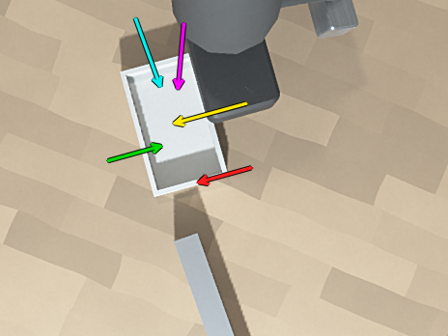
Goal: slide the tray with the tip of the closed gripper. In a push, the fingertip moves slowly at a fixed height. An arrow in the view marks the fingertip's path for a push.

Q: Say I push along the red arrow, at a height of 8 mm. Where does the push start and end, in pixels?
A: From [250, 167] to [199, 182]

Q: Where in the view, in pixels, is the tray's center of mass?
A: [174, 125]

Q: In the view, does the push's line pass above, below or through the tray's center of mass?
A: Below it

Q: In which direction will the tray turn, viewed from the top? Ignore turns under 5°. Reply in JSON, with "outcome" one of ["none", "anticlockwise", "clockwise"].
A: {"outcome": "clockwise"}
